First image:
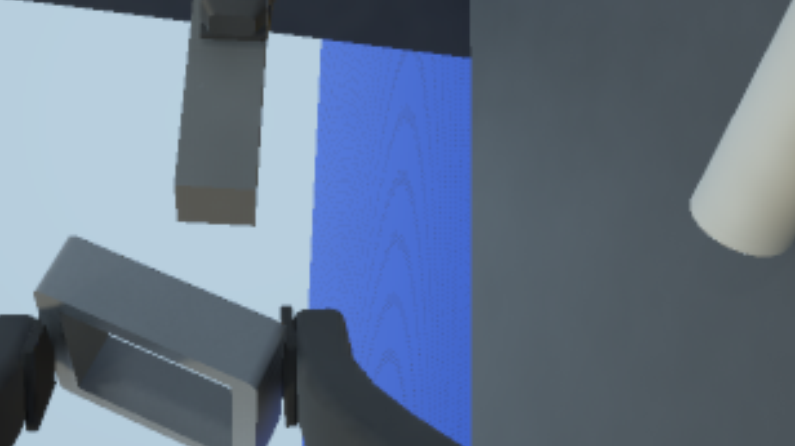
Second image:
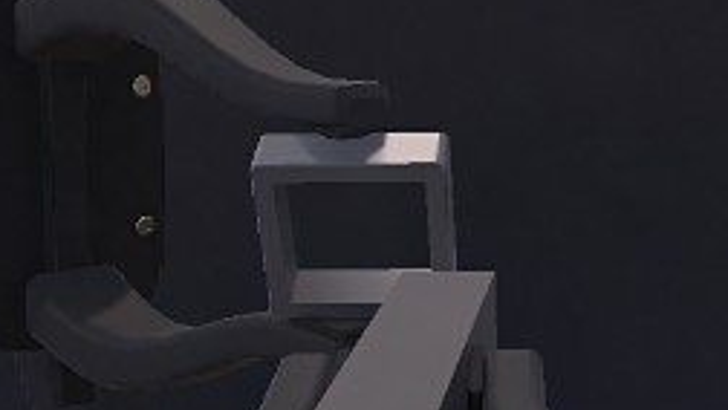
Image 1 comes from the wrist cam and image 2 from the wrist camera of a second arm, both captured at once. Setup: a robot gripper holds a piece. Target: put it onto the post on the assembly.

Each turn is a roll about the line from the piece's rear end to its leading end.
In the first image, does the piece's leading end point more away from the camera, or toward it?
Away
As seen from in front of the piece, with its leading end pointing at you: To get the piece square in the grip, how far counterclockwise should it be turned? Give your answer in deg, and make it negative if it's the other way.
-1
